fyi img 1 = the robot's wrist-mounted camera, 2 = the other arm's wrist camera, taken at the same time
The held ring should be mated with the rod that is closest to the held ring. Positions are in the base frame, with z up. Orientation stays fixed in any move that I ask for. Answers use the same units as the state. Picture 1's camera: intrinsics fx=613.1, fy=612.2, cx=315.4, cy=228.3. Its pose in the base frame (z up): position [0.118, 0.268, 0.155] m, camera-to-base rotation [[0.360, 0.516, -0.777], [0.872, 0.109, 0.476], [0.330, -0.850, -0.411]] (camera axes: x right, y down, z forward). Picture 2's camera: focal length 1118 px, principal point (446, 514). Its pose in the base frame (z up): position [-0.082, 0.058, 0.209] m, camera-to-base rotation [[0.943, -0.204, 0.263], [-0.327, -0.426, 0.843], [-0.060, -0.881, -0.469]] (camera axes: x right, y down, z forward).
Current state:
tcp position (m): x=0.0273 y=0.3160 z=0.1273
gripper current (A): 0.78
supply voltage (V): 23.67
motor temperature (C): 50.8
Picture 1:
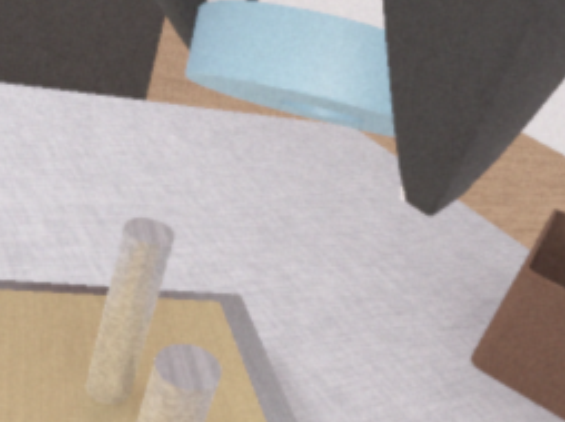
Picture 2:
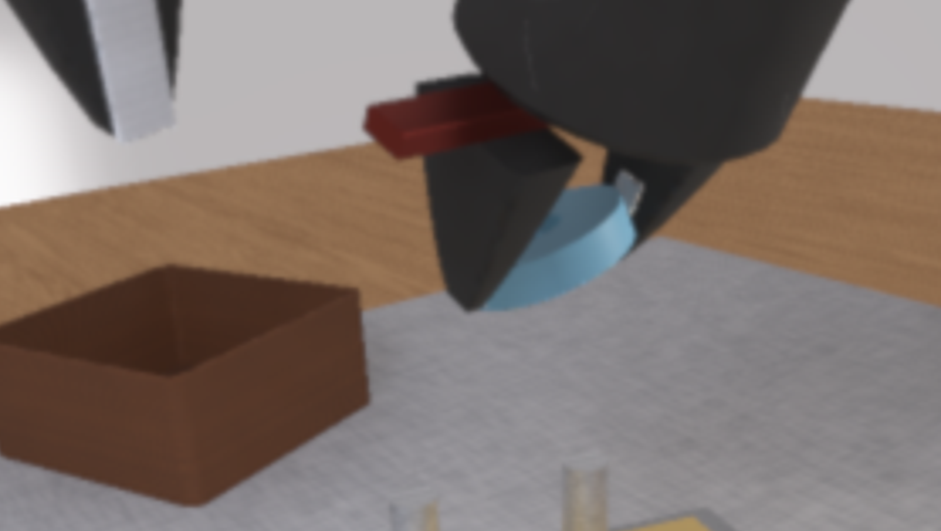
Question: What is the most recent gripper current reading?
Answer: 0.78 A
